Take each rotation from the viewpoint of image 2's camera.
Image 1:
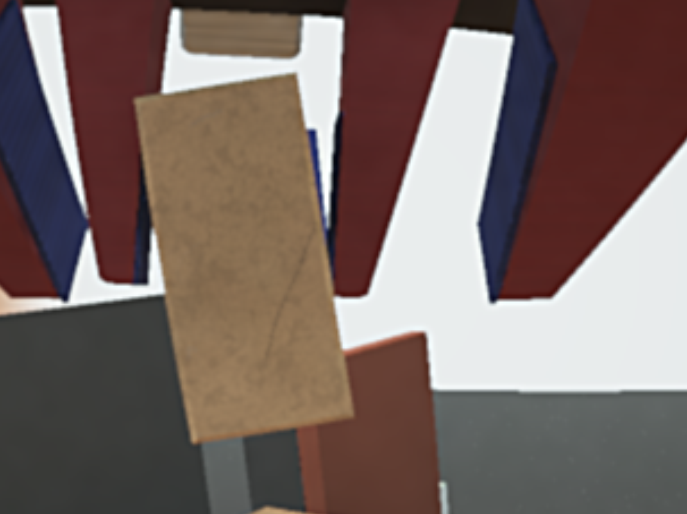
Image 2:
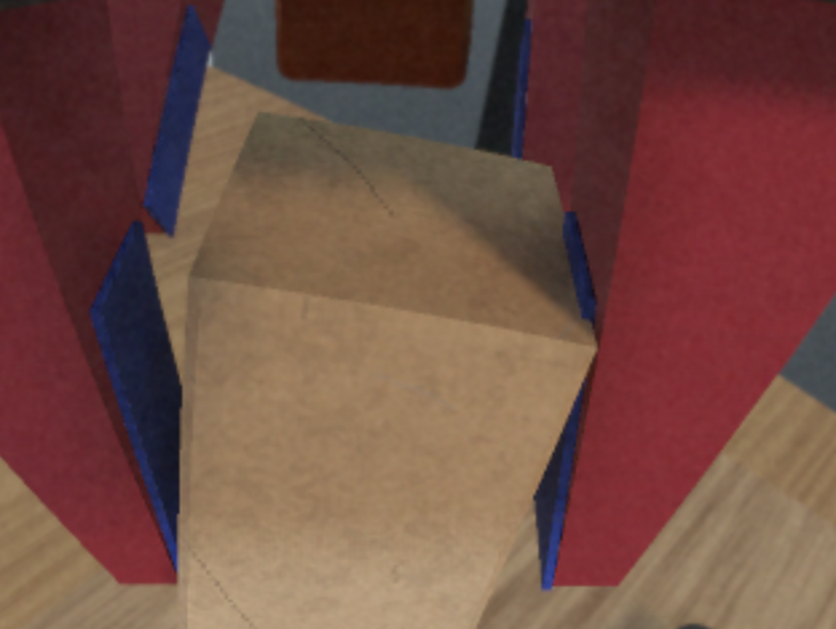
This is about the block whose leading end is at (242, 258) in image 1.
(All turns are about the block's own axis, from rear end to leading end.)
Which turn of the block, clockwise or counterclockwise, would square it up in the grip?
Counterclockwise

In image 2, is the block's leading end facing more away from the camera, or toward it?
Away
